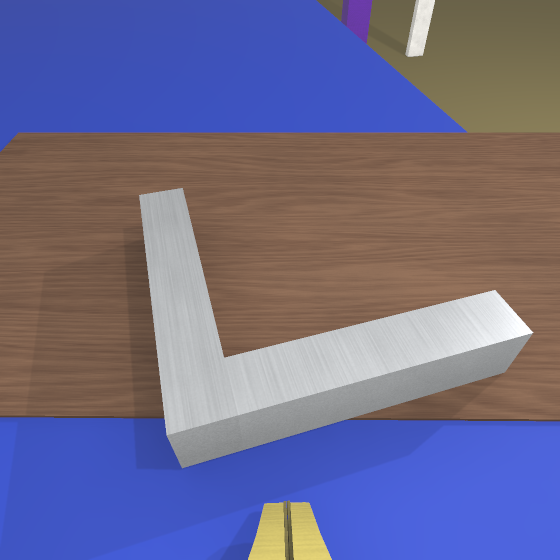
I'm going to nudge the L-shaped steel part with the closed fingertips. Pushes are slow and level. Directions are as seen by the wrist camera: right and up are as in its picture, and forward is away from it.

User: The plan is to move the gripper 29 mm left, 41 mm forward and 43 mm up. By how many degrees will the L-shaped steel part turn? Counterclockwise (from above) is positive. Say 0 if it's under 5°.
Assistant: -20

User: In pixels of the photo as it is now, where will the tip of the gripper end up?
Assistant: (218, 360)

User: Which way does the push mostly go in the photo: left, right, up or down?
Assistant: up

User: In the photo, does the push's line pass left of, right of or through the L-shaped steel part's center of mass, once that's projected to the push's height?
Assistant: Left of it
